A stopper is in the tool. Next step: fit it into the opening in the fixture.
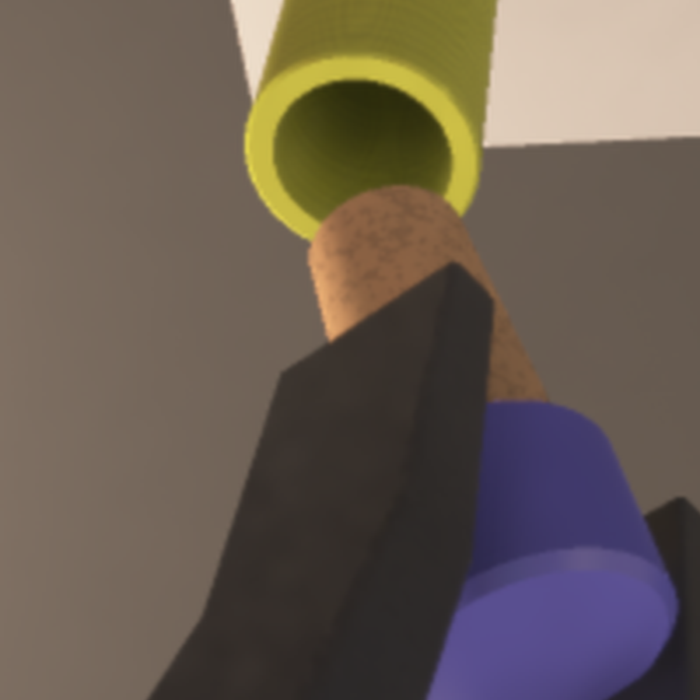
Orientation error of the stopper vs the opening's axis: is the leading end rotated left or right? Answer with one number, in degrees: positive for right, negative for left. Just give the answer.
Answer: -20.0

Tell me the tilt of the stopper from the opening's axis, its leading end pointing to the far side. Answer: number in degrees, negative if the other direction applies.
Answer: -5.3

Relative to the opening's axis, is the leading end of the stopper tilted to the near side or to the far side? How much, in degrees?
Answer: 5.3 degrees to the near side

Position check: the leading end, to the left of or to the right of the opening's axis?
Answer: Right

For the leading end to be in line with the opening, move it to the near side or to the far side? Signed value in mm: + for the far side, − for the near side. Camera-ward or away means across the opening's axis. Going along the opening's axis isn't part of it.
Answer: +2

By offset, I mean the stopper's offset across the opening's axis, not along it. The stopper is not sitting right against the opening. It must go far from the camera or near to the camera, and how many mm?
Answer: Far from the camera, by 2 mm.

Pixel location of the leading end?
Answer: (387, 248)

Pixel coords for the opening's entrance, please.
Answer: (363, 159)

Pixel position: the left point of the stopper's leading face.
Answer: (310, 250)

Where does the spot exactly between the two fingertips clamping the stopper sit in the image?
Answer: (505, 456)

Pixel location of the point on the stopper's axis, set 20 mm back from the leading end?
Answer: (451, 422)

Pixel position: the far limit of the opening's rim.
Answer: (350, 233)

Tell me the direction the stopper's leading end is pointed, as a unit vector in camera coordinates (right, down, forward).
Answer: [-0.32, -0.74, 0.59]

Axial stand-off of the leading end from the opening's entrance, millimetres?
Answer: 15 mm

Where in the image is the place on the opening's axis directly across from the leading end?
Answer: (344, 255)

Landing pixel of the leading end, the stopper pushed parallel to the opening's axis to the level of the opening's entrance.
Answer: (403, 152)

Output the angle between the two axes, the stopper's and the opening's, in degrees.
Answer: 20.7
